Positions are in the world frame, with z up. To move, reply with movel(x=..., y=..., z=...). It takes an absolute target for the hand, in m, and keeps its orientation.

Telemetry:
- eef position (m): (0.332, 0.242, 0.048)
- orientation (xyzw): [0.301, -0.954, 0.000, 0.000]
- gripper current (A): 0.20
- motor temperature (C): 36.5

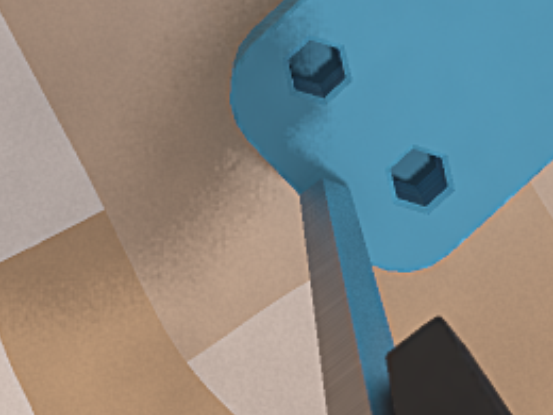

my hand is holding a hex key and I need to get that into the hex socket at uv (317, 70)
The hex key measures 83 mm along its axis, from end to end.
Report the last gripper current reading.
0.20 A

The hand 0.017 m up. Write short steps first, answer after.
Now at (0.332, 0.242, 0.048)
Move by (0.000, 0.000, 0.017)
x: 0.332 + 0.000 = 0.332
y: 0.242 + 0.000 = 0.242
z: 0.048 + 0.017 = 0.065
=> movel(x=0.332, y=0.242, z=0.065)
